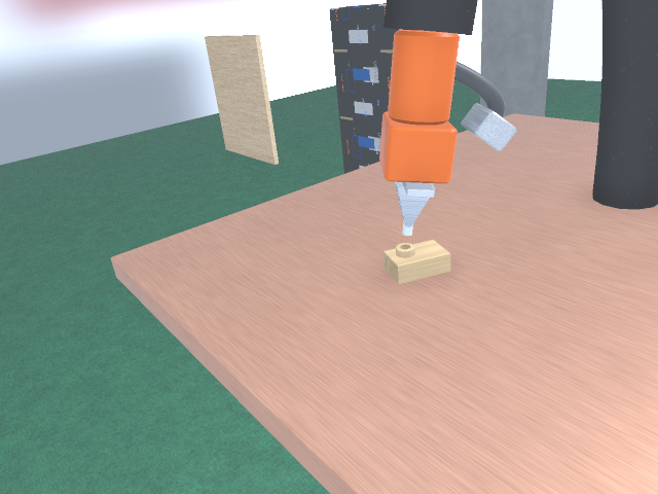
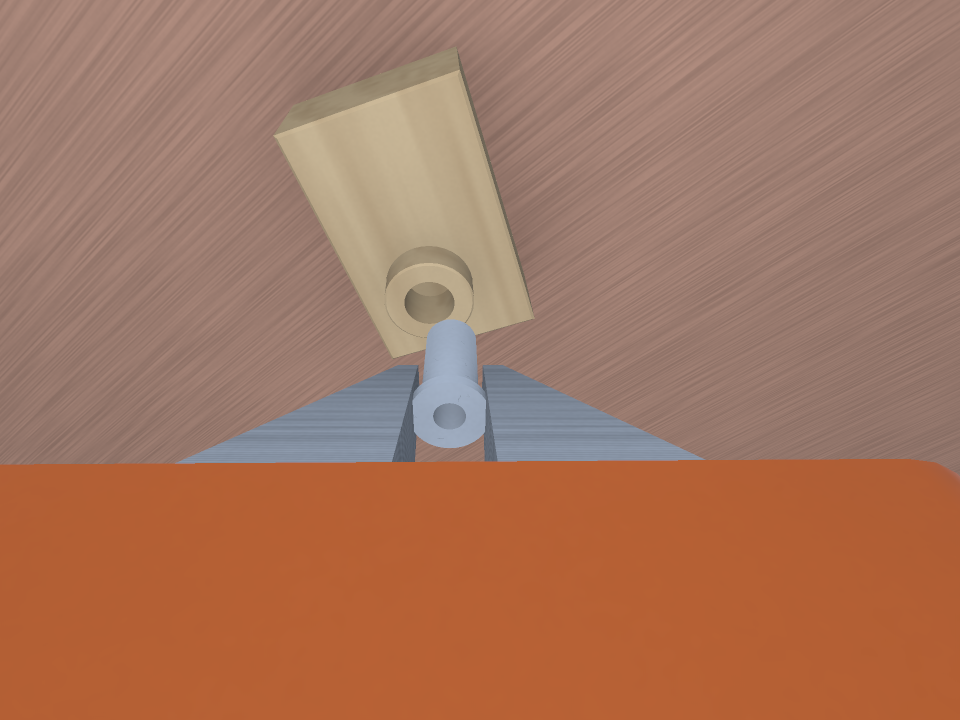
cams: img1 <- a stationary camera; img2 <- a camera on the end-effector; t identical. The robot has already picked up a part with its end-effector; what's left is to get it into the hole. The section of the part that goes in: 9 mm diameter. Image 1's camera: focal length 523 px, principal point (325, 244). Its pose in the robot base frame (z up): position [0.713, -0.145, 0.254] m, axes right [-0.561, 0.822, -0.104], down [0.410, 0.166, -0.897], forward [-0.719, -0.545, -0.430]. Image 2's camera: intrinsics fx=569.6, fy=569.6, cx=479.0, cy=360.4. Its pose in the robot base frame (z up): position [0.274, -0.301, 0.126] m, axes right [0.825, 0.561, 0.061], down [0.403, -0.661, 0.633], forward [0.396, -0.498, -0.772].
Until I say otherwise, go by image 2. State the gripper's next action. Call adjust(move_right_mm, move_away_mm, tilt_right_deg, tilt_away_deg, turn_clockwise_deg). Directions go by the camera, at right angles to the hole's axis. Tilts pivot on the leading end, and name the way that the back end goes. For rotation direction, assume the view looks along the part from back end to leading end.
adjust(-4.1, 2.1, 2, 8, 0)
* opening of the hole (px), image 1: (405, 246)
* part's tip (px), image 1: (407, 233)
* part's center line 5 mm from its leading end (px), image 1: (407, 228)
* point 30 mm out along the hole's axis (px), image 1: (403, 218)
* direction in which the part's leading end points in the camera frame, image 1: [-0.03, 0.91, 0.40]
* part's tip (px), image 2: (451, 341)
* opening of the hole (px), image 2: (429, 303)
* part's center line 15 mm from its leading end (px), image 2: (450, 387)
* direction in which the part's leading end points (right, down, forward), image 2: [-0.03, -0.52, 0.85]
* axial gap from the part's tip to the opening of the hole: 15.7 mm
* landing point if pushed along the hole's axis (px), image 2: (449, 294)
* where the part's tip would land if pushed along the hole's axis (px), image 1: (407, 248)
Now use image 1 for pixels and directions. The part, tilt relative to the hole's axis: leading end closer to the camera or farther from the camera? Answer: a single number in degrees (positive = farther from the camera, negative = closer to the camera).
-3
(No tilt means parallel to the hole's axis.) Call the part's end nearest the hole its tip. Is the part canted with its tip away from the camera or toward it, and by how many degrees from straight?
Tip toward the camera, 3°
